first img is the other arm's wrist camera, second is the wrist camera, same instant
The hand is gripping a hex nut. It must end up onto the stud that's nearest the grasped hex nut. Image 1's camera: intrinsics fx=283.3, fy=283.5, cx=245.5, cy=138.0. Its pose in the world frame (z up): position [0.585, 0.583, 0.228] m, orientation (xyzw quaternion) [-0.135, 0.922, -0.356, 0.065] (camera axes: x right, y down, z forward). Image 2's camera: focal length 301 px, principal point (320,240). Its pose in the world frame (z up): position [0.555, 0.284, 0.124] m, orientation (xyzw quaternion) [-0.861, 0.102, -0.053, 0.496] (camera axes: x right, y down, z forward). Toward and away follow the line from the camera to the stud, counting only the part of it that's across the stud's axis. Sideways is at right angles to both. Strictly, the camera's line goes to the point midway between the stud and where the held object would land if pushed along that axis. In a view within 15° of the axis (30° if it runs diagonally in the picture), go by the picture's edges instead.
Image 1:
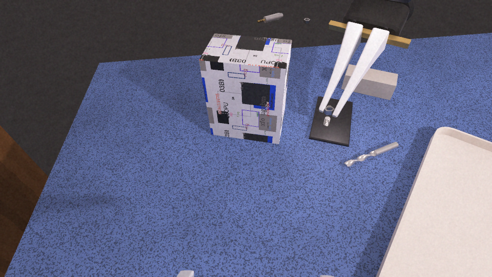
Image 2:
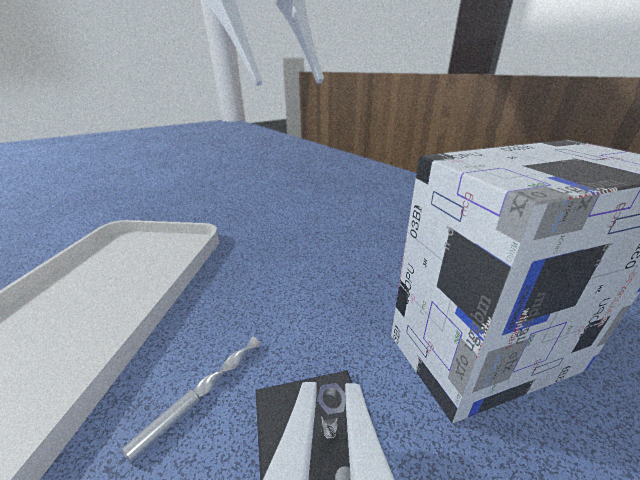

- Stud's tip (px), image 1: (327,118)
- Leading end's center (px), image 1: (329,113)
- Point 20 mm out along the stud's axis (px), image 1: (331,104)
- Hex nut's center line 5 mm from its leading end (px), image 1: (329,108)
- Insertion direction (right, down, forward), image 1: [0.02, 0.67, 0.74]
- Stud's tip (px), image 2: (329,416)
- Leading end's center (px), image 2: (329,404)
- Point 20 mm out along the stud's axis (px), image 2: (329,381)
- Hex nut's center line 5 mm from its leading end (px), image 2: (332,398)
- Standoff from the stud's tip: 7.4 mm
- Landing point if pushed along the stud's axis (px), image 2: (328,416)
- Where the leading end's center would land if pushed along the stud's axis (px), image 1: (327,118)

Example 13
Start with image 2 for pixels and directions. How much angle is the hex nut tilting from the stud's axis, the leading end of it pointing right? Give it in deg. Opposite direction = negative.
-12

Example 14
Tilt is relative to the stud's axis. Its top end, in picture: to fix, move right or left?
left

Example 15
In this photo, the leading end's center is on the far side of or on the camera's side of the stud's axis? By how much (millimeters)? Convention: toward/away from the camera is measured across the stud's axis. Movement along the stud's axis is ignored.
0.0 mm
